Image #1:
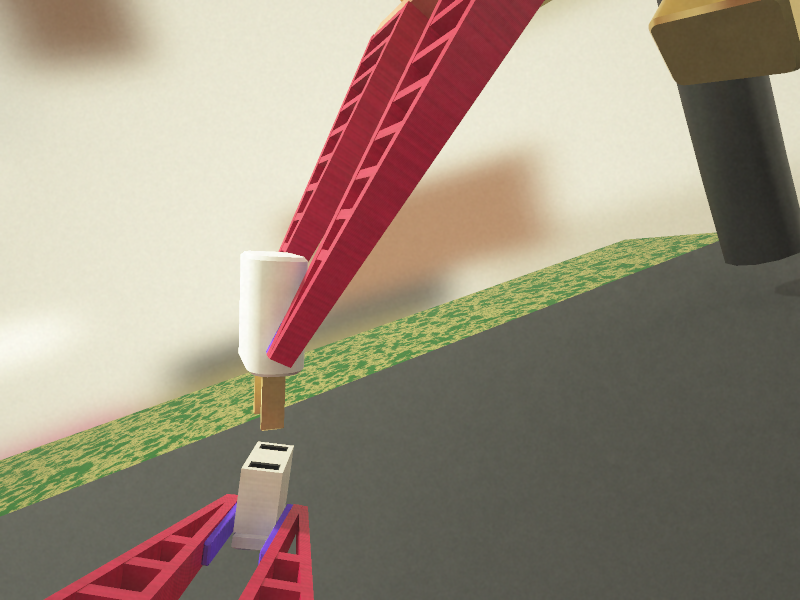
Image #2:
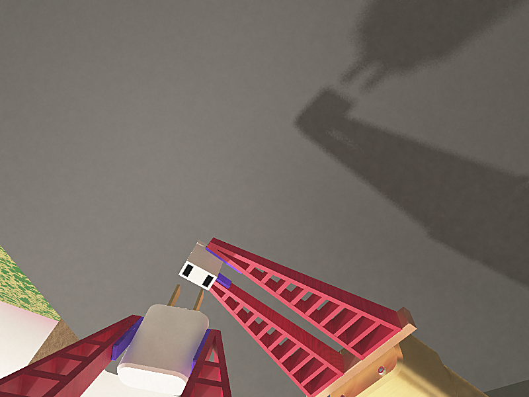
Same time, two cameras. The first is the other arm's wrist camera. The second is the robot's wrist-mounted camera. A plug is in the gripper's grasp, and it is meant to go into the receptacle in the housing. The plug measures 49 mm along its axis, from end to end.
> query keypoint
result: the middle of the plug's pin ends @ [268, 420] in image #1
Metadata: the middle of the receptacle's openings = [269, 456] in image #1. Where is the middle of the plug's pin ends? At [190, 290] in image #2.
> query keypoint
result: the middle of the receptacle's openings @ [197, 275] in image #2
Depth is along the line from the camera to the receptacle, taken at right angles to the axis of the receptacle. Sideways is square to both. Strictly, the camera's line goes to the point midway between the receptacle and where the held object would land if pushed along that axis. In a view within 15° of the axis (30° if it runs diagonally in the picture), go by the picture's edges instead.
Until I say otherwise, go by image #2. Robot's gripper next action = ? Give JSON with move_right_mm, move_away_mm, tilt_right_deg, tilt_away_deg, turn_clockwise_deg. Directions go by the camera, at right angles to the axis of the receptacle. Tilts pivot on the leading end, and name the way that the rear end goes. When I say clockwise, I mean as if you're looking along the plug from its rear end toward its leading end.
{"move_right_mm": 0.1, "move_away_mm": -1.7, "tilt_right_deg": -2, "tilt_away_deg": -5, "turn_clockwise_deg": 22}

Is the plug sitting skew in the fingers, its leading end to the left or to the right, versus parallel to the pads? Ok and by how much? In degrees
0 degrees
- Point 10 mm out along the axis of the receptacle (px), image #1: [273, 423]
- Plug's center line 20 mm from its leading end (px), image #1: [270, 354]
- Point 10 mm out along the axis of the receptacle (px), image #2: [192, 287]
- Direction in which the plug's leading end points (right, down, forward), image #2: [0.10, -0.47, 0.88]
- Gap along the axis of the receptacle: 10.6 mm
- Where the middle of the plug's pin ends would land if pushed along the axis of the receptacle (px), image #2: [196, 278]
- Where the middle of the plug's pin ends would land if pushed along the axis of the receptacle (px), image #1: [263, 455]
